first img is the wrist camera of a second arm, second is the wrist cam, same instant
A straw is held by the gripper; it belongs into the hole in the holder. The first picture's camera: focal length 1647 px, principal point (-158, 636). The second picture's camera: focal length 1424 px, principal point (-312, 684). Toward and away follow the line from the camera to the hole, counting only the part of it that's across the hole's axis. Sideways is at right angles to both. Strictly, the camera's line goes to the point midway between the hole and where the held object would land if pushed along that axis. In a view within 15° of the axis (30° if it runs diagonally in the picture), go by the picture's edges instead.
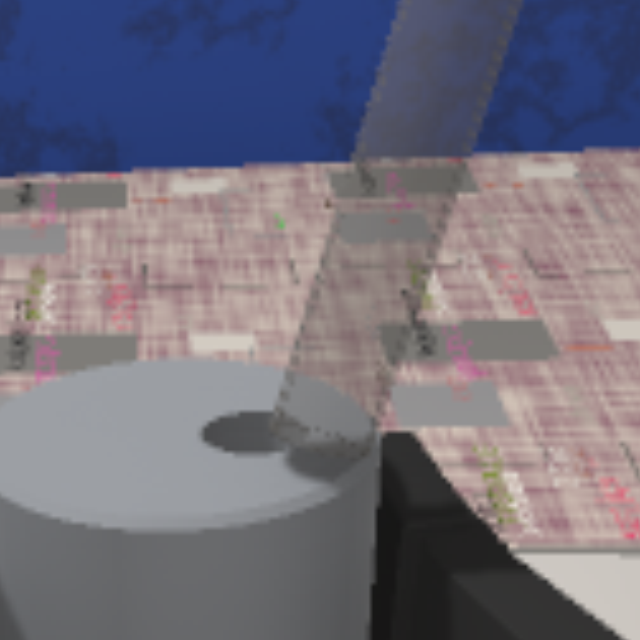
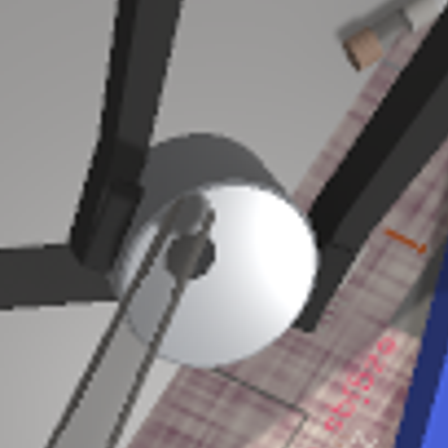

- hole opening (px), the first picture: (254, 432)
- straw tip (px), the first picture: (319, 441)
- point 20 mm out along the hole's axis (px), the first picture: (259, 227)
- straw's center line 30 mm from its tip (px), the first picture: (427, 103)
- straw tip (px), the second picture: (190, 217)
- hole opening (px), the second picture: (190, 256)
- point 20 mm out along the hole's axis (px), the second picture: (209, 290)
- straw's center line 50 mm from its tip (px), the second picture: (147, 308)
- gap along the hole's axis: 2.0 mm
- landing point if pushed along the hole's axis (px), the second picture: (188, 214)
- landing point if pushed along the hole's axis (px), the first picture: (318, 461)

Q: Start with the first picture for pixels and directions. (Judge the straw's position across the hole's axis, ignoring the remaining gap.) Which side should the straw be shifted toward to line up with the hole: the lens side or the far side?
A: the far side

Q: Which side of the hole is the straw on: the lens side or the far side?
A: the lens side

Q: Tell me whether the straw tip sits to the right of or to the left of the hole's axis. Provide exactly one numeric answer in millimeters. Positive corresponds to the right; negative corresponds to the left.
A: 5.9

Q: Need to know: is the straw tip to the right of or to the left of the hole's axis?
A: right

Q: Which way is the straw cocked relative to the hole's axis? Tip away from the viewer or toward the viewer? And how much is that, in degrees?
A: toward, 11°

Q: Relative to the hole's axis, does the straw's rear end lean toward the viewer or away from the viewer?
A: away
